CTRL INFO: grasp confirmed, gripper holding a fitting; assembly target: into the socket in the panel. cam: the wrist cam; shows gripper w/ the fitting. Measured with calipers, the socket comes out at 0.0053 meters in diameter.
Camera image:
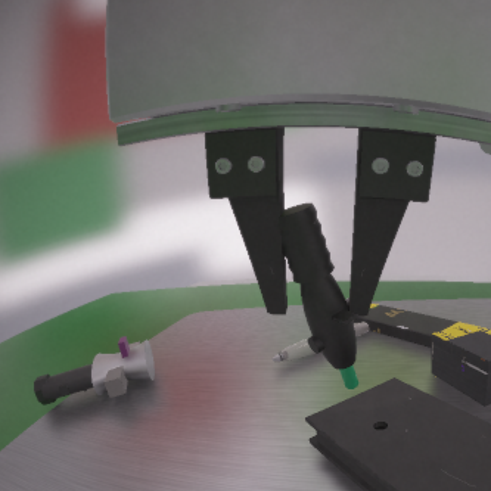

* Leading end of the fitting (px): (352, 384)
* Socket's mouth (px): (380, 425)
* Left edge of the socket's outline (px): (373, 426)
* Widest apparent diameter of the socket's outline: 15 px
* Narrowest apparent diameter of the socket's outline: 9 px
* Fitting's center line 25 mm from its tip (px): (331, 323)
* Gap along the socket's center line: 15.9 mm
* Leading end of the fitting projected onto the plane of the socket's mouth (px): (355, 423)

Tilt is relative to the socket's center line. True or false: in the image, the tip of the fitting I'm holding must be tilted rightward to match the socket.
False

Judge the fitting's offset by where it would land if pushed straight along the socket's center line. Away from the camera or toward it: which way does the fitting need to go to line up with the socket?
toward

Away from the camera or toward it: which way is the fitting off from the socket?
away

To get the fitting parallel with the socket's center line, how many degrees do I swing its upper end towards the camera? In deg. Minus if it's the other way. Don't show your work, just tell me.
-11.6

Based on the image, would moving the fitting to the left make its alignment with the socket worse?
Yes

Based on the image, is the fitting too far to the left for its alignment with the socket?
Yes
